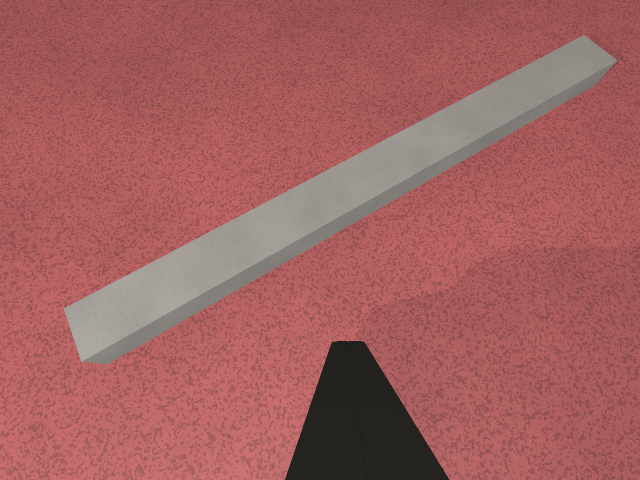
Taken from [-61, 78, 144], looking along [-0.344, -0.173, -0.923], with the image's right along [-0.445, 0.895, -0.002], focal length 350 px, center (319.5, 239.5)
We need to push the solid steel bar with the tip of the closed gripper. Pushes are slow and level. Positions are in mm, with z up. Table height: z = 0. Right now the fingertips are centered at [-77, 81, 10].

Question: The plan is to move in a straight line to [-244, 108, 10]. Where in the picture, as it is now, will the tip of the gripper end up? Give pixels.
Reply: [529, 70]

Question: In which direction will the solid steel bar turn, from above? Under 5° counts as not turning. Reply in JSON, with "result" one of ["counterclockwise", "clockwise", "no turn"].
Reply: {"result": "counterclockwise"}
